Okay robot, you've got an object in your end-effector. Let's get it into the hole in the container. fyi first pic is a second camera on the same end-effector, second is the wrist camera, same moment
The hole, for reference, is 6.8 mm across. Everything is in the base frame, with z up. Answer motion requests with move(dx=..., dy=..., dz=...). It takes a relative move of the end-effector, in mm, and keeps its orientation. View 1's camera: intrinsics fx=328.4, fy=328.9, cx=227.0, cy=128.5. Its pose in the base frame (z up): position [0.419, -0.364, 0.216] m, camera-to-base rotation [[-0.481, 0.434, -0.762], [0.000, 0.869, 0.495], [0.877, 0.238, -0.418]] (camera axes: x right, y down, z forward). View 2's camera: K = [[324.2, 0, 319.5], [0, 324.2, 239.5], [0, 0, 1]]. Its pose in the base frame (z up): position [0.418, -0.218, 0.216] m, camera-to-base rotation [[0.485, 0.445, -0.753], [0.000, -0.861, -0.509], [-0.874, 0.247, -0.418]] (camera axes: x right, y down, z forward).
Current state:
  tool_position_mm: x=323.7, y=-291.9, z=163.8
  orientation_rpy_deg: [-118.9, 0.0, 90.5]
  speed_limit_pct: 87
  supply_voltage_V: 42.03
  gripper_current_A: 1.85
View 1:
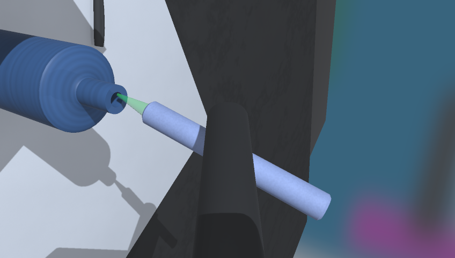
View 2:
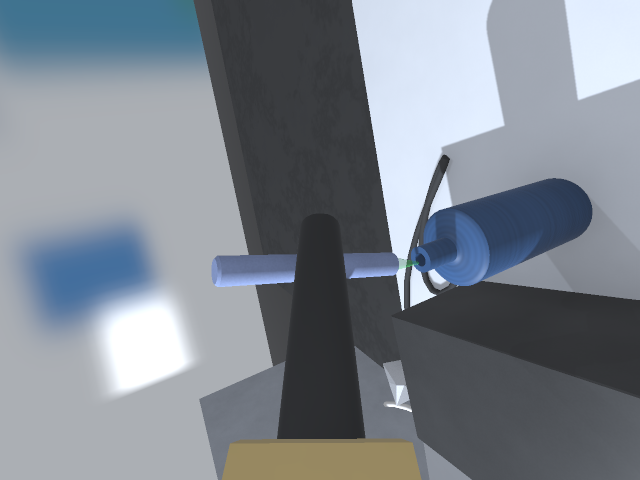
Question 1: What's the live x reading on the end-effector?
323.7
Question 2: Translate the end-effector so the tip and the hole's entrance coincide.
move(dx=0.7, dy=2.2, dz=-0.3)
